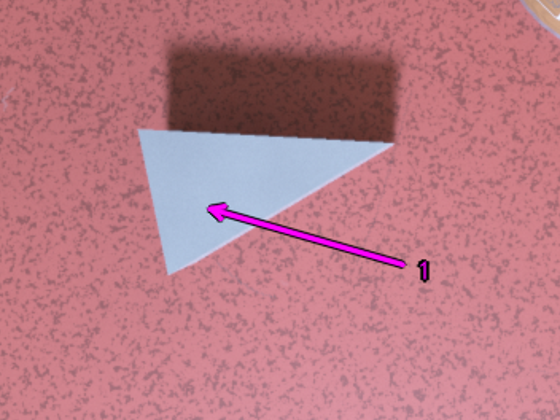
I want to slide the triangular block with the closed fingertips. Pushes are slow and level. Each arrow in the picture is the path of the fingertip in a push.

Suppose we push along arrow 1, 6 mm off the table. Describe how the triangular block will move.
It slides, and turns clockwise by about 30° (seen from above).

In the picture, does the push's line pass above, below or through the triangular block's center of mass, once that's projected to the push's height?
Below it

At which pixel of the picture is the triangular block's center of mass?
(243, 180)

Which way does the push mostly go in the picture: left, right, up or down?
left
